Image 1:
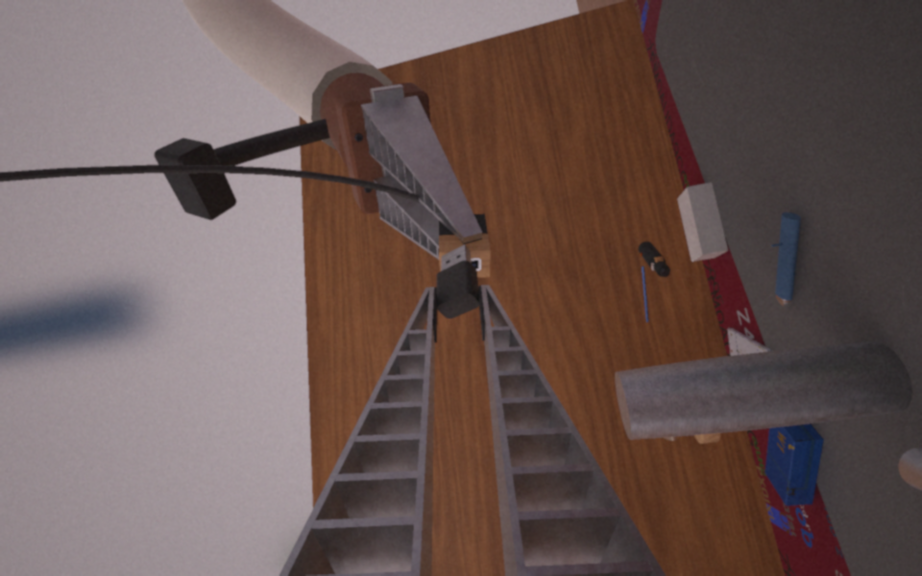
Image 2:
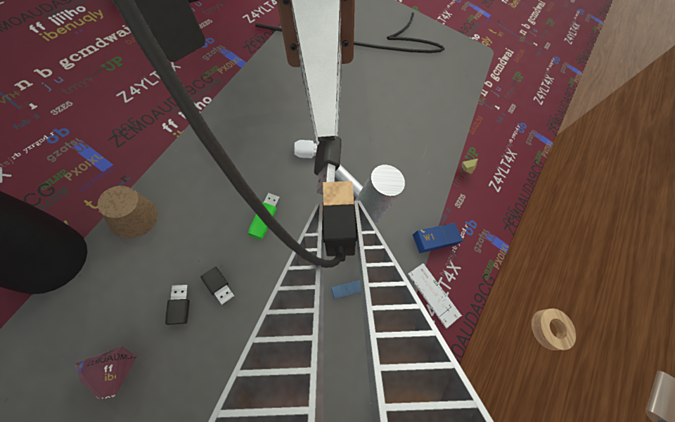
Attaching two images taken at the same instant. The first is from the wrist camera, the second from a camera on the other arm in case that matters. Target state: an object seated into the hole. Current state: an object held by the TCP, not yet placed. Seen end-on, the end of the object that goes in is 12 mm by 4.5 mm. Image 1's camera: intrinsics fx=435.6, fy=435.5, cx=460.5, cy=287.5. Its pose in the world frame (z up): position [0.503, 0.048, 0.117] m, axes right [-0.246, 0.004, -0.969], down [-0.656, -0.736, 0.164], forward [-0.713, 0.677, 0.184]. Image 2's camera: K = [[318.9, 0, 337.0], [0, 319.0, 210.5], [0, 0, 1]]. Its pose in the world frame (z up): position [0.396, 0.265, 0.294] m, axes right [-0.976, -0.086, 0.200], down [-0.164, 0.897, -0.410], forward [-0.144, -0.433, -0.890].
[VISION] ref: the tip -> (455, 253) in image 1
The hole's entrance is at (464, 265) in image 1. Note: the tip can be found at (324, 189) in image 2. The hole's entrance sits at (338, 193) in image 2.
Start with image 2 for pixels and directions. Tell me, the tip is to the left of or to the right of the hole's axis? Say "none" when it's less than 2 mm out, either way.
Left
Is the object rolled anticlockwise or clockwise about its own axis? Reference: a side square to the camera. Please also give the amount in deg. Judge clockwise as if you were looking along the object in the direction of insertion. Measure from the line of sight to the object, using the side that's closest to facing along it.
Anticlockwise, 24.5 degrees
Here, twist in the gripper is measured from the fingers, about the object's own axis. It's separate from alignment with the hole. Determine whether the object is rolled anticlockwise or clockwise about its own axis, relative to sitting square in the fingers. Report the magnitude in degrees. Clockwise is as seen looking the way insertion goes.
Anticlockwise, 30.5 degrees
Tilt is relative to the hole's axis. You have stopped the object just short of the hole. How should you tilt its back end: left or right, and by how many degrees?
Left, 5.2°
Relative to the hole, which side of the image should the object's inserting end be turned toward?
Right
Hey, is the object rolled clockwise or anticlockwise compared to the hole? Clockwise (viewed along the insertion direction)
Anticlockwise
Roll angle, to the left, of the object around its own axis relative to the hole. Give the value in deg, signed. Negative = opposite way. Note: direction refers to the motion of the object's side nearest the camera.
-30.5
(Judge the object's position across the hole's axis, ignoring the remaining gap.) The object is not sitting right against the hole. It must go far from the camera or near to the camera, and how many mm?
Far from the camera, by 3.7 mm.
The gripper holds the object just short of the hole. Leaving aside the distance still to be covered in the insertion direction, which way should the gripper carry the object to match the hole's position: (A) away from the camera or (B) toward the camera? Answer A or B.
A
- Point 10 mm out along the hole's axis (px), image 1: (465, 279)
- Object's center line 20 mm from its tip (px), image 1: (457, 287)
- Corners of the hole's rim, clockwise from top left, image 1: (450, 261), (478, 260), (478, 268), (450, 269)
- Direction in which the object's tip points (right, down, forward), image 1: [-0.04, -0.71, 0.70]
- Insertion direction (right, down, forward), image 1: [-0.03, -0.65, 0.76]
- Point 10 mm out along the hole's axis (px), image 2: (337, 177)
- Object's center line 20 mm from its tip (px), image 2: (327, 158)
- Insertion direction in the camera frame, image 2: [0.03, 0.88, -0.47]
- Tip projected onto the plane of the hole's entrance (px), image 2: (324, 189)
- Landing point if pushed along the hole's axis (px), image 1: (455, 252)
